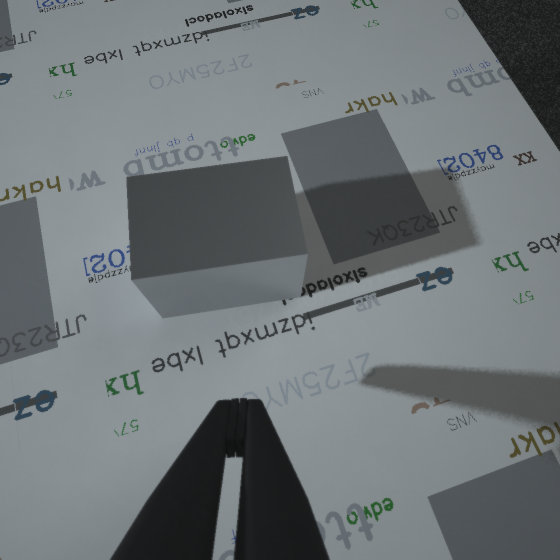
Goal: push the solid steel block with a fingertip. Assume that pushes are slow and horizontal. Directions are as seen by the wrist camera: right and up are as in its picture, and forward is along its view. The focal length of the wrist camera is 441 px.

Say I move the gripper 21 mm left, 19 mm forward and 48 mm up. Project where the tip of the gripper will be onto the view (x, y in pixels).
(182, 251)

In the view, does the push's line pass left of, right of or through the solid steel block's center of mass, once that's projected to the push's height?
Left of it

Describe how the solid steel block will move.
It slides, and turns clockwise by about 25° (seen from above).

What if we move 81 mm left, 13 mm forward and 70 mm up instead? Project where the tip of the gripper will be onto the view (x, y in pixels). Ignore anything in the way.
(0, 185)

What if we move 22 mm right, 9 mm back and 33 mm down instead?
(316, 531)
